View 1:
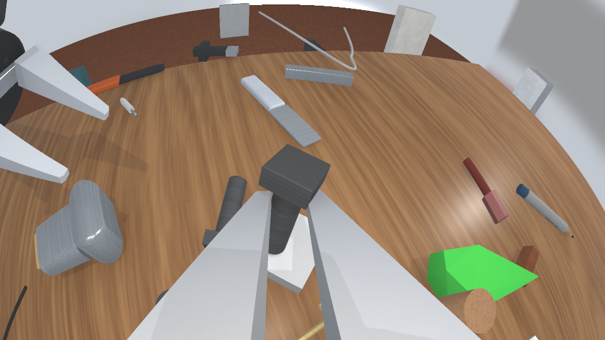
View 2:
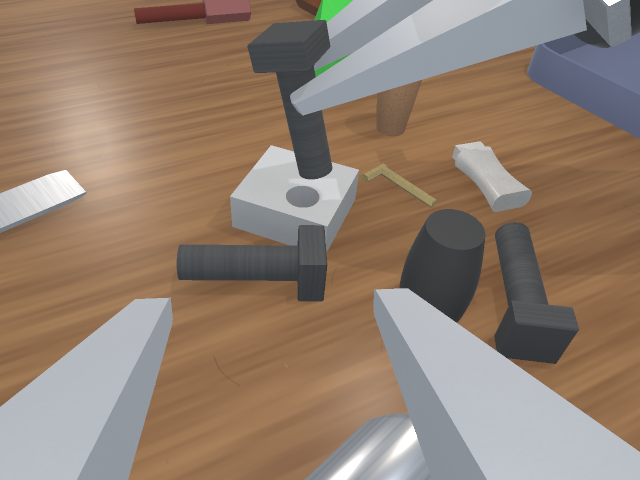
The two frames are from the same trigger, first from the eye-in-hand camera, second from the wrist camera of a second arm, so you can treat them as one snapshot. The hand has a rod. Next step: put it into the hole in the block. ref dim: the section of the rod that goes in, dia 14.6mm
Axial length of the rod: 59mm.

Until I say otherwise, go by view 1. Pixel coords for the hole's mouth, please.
(272, 244)

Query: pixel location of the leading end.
(273, 243)

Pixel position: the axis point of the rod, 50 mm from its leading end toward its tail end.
(293, 180)

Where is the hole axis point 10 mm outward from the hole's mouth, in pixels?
(273, 238)

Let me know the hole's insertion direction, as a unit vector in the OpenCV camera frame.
[-0.13, 0.63, 0.76]

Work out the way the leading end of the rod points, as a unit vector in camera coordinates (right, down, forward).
[-0.26, 0.77, 0.59]

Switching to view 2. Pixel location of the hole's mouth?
(302, 196)

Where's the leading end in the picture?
(315, 170)

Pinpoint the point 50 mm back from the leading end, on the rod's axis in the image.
(292, 55)

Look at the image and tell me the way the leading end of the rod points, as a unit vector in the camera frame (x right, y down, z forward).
[0.19, 0.78, 0.60]

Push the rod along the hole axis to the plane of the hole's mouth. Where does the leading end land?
(313, 195)

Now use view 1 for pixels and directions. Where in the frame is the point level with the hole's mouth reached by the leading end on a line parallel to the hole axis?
(272, 251)

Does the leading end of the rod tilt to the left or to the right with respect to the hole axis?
left

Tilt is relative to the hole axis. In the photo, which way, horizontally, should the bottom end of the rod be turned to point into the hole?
Right

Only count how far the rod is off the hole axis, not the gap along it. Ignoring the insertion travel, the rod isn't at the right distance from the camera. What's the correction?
Move it farther from the camera.

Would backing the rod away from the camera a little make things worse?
No

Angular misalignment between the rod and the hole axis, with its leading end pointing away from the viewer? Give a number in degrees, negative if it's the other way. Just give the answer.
-13
